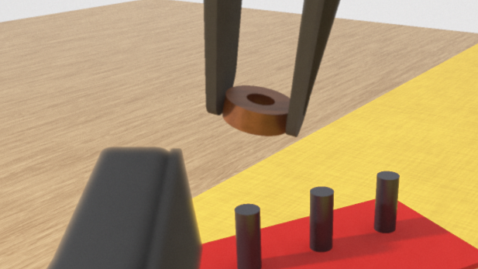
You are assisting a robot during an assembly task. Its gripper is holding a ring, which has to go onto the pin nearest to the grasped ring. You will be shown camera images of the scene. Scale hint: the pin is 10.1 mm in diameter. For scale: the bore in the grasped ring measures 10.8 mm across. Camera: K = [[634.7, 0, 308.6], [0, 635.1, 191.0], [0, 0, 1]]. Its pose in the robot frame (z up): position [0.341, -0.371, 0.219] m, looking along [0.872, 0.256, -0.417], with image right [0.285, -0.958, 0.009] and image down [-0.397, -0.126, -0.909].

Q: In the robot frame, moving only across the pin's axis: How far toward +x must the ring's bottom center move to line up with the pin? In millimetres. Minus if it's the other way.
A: -5.4
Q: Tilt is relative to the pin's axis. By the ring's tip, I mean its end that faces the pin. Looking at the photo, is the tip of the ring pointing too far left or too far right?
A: It's pointing too far left.
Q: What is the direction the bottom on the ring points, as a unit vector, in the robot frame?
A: [0.02, 0.22, -0.98]
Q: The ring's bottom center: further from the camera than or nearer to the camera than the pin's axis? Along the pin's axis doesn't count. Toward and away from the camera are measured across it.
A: Further
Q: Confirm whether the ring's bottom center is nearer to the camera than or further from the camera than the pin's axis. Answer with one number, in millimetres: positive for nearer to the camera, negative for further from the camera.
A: -4.0
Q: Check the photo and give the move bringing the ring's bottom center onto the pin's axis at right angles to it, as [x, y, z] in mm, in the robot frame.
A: [-5.4, 2.8, 0.0]
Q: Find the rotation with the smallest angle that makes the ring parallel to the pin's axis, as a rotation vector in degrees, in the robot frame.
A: [-13, 1, 0]
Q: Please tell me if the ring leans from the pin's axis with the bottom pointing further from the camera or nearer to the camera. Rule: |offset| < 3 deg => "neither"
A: Further
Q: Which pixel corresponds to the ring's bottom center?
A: (256, 120)
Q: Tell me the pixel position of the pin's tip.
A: (247, 209)
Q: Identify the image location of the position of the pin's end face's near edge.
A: (247, 215)
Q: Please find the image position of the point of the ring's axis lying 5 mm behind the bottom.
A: (259, 108)
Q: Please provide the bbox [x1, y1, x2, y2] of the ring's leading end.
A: [222, 106, 290, 136]
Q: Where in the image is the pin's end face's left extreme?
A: (234, 209)
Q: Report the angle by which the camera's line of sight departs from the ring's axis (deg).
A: 67 deg
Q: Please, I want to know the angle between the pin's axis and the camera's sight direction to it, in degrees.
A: 64 deg
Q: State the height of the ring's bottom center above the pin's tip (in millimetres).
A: 34.9 mm
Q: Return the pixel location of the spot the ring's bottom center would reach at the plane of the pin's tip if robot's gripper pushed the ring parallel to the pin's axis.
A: (258, 204)
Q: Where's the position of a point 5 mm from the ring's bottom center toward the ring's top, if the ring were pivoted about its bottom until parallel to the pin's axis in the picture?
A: (256, 108)
